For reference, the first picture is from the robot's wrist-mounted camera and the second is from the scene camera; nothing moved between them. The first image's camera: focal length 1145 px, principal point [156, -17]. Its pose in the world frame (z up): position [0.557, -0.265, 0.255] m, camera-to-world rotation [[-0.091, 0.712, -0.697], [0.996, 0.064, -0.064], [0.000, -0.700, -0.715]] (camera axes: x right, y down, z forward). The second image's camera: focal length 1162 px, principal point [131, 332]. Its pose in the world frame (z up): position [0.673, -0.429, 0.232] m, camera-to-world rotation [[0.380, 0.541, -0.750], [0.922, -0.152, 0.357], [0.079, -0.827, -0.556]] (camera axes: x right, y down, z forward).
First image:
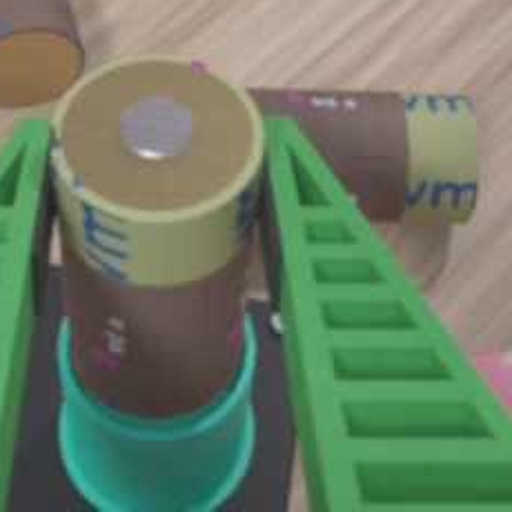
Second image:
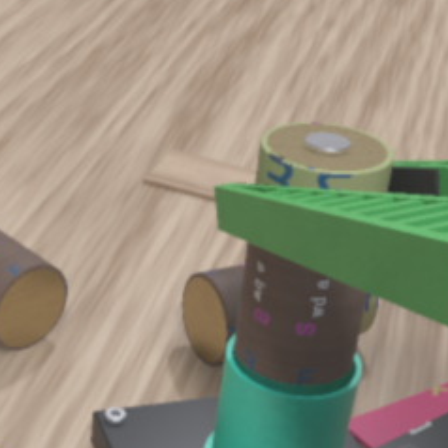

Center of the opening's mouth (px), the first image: [156, 343]
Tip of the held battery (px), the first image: [155, 337]
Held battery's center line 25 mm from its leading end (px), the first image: [156, 263]
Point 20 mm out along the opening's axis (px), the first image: [156, 290]
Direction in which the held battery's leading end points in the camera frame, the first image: [0.00, 0.73, 0.68]
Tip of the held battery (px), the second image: [293, 352]
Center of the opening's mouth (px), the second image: [293, 358]
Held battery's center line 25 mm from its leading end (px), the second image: [306, 272]
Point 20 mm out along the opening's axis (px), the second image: [305, 297]
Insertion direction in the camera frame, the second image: [-0.08, 0.83, 0.56]
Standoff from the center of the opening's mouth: 1.9 mm
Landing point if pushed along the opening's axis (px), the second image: [292, 357]
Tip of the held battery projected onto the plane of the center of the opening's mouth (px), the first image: [155, 341]
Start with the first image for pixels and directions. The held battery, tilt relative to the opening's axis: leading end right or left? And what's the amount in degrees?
0°
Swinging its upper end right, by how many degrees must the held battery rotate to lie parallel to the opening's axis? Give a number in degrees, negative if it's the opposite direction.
0
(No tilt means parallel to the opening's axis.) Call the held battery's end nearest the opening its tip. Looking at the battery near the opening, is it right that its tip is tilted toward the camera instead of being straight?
Yes
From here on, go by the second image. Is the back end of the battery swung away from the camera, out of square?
Yes
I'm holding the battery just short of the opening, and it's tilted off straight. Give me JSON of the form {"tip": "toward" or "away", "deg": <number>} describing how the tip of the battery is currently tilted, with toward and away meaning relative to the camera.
{"tip": "toward", "deg": 2}
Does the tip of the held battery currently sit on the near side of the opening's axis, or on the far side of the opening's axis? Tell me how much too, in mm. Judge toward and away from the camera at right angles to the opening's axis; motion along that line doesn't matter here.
0.1 mm to the far side
